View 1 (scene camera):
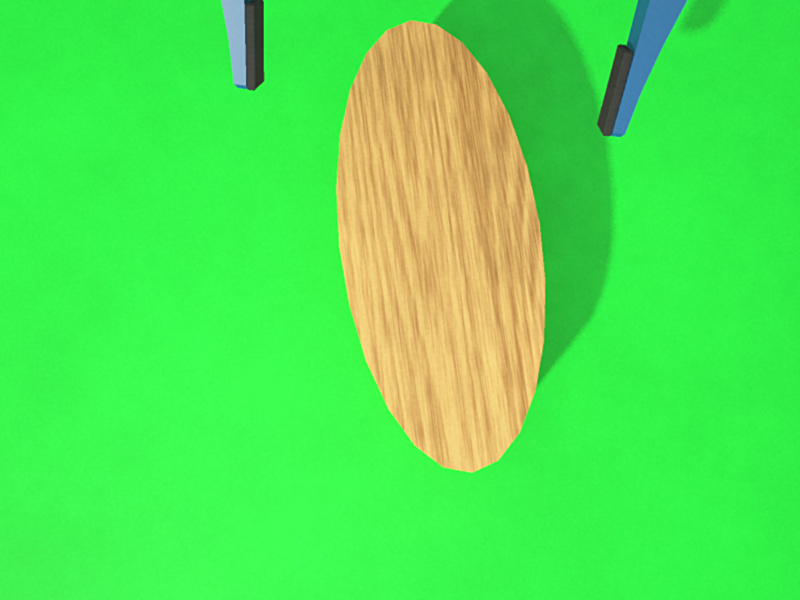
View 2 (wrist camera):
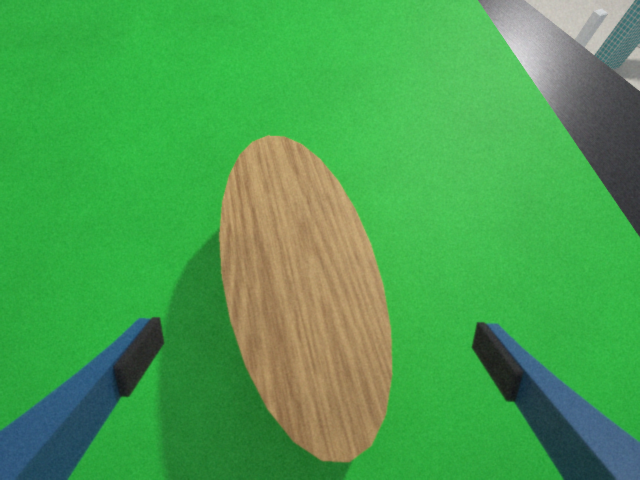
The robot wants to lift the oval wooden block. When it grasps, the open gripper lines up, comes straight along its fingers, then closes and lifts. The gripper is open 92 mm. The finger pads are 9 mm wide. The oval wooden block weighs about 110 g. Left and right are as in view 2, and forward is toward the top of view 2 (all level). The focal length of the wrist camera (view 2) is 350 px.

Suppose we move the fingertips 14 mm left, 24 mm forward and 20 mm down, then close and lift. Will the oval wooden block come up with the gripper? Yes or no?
Yes
